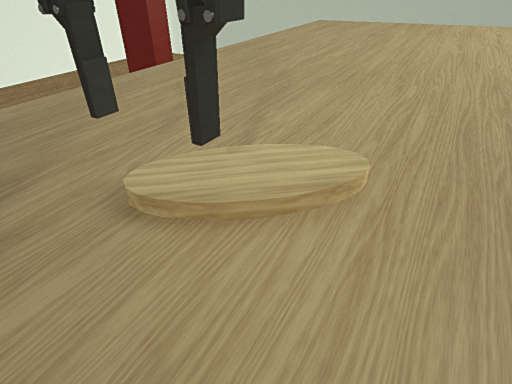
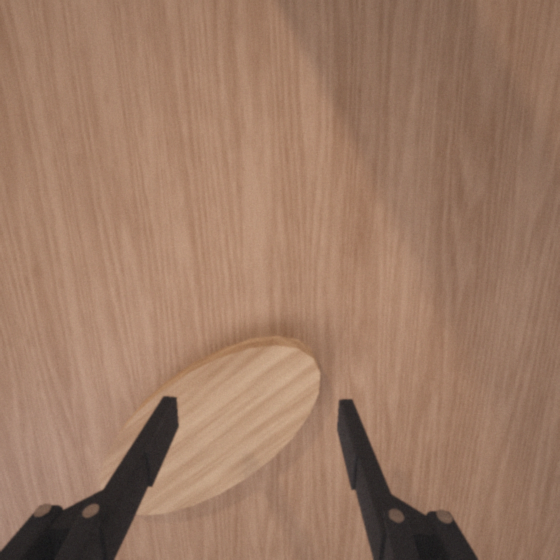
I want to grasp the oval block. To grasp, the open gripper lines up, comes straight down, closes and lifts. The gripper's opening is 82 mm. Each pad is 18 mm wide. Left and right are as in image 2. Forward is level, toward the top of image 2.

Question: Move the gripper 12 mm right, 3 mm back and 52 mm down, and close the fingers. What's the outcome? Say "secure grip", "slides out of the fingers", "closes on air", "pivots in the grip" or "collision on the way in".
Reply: collision on the way in
